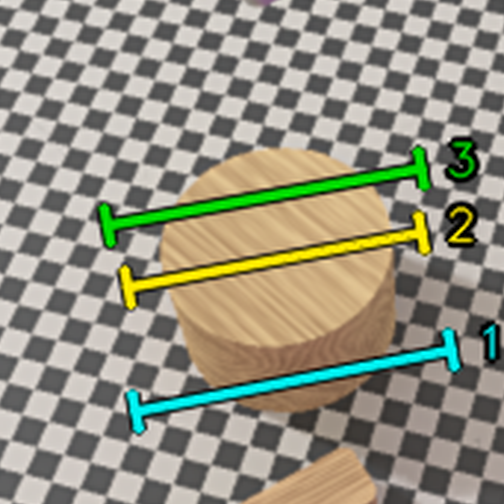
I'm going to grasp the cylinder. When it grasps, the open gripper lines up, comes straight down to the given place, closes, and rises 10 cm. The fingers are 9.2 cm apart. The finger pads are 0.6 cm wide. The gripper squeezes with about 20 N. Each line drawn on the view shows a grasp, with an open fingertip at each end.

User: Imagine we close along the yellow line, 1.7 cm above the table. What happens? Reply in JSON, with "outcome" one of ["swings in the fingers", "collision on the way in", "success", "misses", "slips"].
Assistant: {"outcome": "success"}
